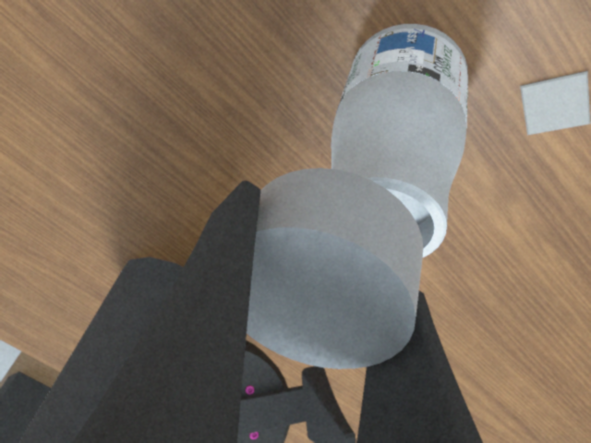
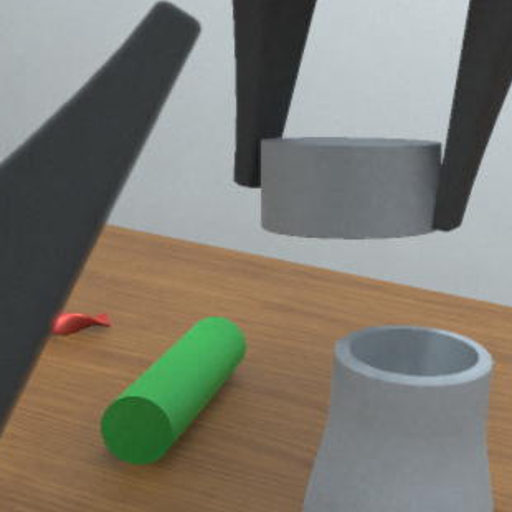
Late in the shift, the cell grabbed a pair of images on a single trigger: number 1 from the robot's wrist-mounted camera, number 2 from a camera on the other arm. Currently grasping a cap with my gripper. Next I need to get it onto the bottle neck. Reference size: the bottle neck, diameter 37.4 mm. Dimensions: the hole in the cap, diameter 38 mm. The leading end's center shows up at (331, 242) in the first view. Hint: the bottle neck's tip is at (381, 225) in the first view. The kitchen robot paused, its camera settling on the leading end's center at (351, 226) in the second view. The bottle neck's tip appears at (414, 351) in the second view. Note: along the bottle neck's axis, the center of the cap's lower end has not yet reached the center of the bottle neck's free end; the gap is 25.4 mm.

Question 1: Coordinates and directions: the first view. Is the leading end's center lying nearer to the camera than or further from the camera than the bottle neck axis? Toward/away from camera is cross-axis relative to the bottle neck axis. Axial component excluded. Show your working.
The first view: leading end at (331, 242), bottle neck at (381, 225)
The second view: leading end at (351, 226), bottle neck at (414, 351)
Let g be the gap along the axis, d the offset away from the first view's camera, and s the offset to the right in the first view
s ≈ -11.8 mm
In the first view it looks 6.0 mm out along the axis: 0.74 g + 0.67 d + 0.04 s = 6.0
In the second view it looks 28.1 mm out along the axis: 0.94 g - 0.33 d + 0.13 s = 28.1
Solving: g = 25.2 mm, d = -18.1 mm
Final answer: nearer
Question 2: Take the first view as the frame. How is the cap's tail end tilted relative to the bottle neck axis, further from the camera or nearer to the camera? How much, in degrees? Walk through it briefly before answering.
If it were straight, the cap would be seen about 51° from end-on
It's seen about 43° from end-on
Its tail end leans 51 - 43 = 8° nearer to the camera, so its leading end points further from the camera
Final answer: nearer, 8°
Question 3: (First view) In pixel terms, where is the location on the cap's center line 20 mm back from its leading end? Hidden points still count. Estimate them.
(311, 304)
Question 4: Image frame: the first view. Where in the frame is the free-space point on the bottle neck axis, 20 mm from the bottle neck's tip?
(371, 279)
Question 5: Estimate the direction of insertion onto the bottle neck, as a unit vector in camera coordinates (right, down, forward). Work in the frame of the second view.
[-0.10, 0.97, 0.22]
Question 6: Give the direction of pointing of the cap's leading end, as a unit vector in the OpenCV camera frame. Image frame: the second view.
[-0.02, 0.99, 0.11]
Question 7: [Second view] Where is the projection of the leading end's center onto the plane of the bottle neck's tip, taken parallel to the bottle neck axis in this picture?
(343, 326)
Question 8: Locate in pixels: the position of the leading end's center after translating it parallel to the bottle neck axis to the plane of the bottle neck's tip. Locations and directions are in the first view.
(349, 173)
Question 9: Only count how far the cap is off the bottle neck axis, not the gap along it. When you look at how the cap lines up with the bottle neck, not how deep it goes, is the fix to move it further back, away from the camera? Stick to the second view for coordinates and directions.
No
